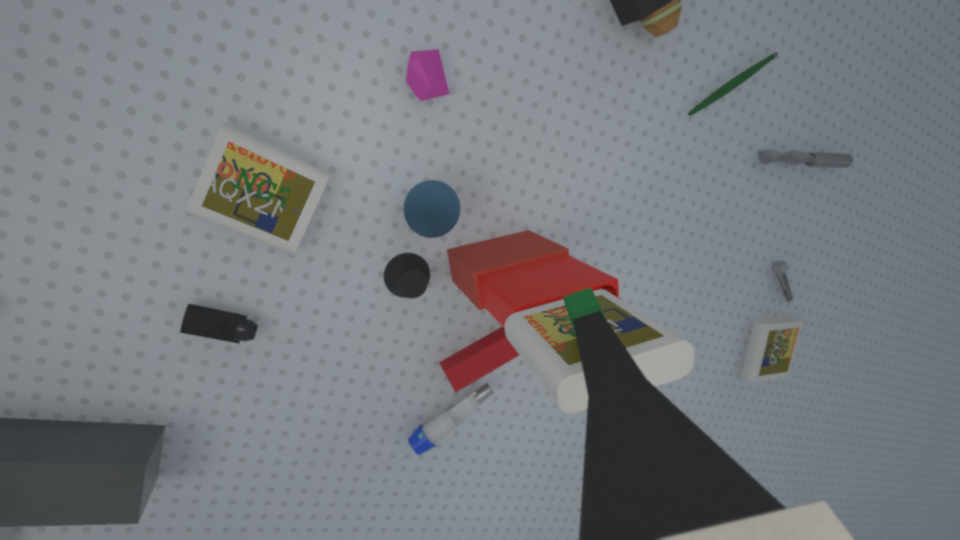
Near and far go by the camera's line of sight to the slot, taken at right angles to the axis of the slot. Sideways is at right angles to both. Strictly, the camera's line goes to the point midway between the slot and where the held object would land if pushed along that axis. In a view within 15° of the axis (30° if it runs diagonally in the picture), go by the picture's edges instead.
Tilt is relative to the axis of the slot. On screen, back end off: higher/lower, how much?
Lower, 2°
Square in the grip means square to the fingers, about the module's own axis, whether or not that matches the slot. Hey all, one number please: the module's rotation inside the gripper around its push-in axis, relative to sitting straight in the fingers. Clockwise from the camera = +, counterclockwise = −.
12°
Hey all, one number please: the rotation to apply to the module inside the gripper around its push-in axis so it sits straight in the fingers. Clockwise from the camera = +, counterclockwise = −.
-12°
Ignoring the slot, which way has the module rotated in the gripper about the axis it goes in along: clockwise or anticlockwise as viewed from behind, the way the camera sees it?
clockwise
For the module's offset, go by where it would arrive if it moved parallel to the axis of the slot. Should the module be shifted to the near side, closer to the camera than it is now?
No
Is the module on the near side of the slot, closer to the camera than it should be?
Yes
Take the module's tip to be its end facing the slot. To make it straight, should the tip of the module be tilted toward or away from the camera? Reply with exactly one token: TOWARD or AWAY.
TOWARD
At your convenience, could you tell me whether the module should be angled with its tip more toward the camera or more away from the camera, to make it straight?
Toward
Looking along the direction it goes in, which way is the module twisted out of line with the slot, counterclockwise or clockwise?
It's twisted 2° counterclockwise out of line.
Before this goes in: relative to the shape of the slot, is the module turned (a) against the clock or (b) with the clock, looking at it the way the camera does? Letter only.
a
